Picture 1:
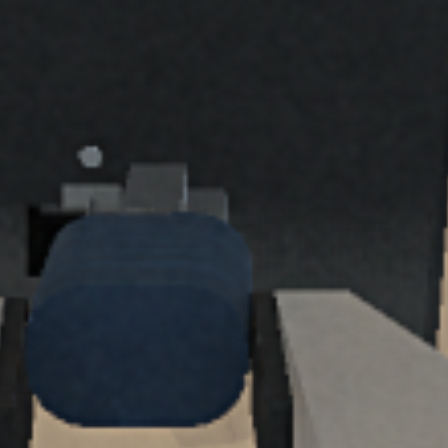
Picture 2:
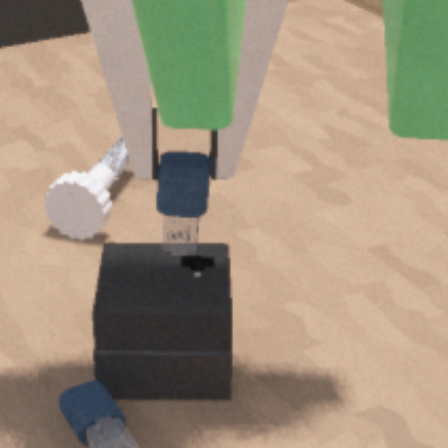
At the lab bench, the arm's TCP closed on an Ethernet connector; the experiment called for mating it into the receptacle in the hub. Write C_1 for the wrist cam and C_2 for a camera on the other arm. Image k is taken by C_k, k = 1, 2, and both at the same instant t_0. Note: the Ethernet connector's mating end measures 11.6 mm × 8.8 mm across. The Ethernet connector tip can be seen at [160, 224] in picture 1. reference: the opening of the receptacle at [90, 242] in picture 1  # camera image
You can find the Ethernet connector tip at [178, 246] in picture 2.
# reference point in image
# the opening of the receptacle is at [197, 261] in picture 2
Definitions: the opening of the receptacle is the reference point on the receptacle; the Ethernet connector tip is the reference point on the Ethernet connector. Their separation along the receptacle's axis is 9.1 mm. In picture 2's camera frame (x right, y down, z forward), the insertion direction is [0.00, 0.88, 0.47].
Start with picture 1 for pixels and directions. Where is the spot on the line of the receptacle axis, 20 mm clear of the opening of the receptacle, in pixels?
[86, 321]

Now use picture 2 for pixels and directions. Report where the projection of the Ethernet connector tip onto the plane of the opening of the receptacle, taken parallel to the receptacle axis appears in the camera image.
[178, 269]

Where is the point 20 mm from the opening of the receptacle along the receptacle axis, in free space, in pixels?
[198, 211]

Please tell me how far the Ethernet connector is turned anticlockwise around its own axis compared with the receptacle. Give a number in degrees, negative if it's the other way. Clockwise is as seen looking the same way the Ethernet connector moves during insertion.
2

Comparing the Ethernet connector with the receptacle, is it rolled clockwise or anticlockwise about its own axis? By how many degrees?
Anticlockwise, 2°

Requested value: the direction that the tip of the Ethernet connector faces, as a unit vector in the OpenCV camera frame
[-0.06, 0.86, 0.50]

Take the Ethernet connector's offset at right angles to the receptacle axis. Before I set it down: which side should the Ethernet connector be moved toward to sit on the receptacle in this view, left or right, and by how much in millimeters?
Right, 6 millimeters

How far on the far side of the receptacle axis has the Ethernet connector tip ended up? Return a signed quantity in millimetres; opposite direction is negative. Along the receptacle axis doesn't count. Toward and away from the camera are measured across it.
-5

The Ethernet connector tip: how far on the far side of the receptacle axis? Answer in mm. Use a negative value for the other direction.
-5

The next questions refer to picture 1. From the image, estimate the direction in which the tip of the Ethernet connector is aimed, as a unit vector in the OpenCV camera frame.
[0.03, -0.36, 0.93]

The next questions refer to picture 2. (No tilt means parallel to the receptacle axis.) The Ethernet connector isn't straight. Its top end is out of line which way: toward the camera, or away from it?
toward

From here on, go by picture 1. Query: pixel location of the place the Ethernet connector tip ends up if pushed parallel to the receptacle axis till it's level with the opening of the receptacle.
[159, 191]

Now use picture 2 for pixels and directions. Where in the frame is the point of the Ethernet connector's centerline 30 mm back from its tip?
[184, 168]

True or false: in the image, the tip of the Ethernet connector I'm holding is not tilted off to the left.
False

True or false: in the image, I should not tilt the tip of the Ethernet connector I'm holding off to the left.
True

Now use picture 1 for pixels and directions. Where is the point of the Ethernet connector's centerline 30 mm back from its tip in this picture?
[139, 342]
